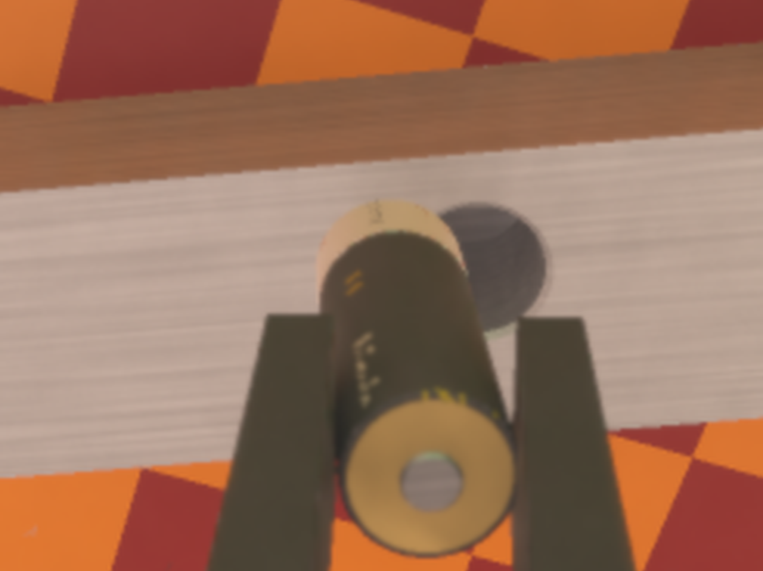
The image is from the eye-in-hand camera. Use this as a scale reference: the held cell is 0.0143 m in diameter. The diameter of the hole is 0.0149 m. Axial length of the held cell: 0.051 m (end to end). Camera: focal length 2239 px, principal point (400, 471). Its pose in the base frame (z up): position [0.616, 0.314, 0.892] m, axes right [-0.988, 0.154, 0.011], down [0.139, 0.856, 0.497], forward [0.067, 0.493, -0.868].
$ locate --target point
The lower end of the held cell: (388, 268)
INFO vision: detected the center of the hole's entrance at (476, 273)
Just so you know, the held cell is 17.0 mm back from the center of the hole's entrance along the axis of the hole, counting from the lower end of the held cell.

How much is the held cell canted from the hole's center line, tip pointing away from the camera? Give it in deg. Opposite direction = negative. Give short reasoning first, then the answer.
If it were straight, the held cell would be seen about 25° from end-on
It's seen about 19° from end-on
Its rear end leans 25 - 19 = 6° nearer to the camera, so its tip points further from the camera
So: 6
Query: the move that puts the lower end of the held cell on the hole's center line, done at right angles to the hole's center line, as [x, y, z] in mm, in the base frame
[-8.0, 9.7, 0.0]
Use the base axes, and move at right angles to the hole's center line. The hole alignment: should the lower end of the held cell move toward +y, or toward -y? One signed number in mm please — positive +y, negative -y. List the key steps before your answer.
Move to the right ≈ 8.9 mm, along [-1.00, 0.09, 0.00]
Move further from the camera ≈ 8.9 mm, along [0.09, 1.00, 0.00]
y: 8.9 × 0.09 + 8.9 × 1.0 = 9.7 mm
So: 9.7
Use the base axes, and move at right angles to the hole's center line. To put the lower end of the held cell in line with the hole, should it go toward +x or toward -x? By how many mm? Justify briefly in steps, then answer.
Move to the right ≈ 8.9 mm, along [-1.00, 0.09, 0.00]
Move further from the camera ≈ 8.9 mm, along [0.09, 1.00, 0.00]
x: 8.9 × -1.0 + 8.9 × 0.09 = -8.1 mm
So: 8.1 mm -x
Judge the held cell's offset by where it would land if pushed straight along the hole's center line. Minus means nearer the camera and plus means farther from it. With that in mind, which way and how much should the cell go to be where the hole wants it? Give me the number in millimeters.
+8.9 mm
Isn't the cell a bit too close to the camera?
Yes
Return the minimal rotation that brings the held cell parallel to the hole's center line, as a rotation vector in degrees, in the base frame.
[-5, 4, 0]
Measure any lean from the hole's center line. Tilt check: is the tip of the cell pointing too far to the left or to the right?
left
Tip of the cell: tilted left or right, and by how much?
Left by 4°
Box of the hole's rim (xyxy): [406, 208, 546, 335]
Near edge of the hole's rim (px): (473, 208)
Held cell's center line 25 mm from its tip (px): (407, 361)
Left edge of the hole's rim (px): (406, 277)
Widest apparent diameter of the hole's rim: 140 px
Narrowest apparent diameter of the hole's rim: 126 px
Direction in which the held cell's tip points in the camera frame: [-0.07, -0.41, 0.91]
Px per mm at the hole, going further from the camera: 8.6
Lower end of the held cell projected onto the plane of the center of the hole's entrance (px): (387, 200)
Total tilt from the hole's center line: 7°
